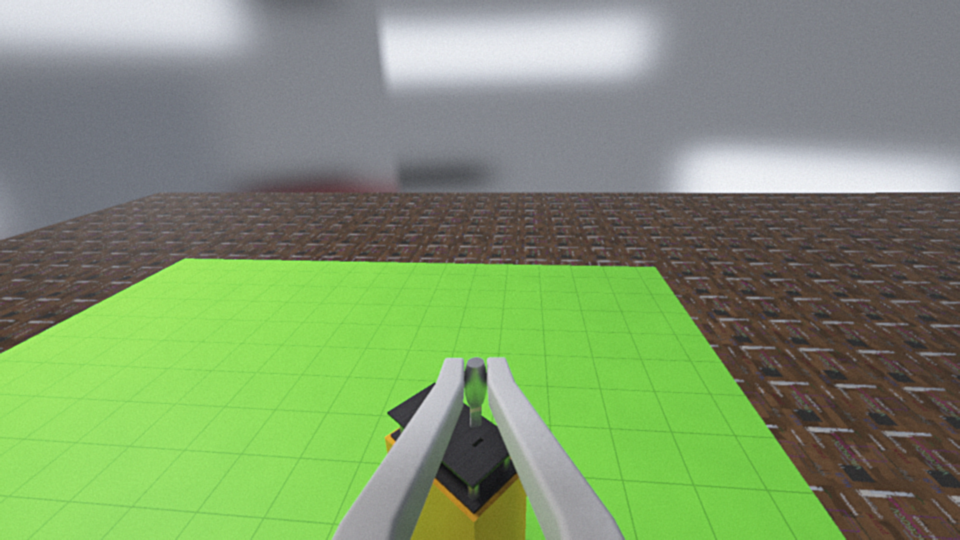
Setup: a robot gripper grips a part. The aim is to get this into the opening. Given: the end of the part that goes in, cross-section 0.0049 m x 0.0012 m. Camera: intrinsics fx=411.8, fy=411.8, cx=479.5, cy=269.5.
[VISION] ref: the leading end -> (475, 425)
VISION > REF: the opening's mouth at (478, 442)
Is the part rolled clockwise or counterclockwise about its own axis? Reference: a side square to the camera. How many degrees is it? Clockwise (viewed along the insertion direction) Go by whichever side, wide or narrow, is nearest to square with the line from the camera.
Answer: counterclockwise, 17°
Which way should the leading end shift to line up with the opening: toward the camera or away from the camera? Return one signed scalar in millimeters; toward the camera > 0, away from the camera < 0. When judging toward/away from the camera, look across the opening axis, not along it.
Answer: -1.1
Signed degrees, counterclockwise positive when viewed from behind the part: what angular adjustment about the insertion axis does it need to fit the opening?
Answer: +28
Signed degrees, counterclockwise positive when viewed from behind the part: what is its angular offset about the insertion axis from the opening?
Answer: -28
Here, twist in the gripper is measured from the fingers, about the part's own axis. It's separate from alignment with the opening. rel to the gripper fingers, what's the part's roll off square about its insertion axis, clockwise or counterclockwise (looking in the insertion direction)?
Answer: counterclockwise
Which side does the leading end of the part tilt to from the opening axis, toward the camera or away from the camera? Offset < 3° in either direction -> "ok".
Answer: away
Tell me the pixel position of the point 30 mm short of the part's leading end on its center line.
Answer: (475, 376)
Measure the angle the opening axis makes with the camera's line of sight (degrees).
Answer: 43°
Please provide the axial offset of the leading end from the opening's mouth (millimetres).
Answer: 11.0 mm
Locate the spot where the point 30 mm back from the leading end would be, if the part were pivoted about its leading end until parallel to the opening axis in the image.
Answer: (473, 369)
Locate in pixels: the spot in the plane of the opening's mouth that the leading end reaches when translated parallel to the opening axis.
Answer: (476, 444)
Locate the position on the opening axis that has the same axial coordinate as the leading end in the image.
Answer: (477, 423)
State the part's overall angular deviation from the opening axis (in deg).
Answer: 8°
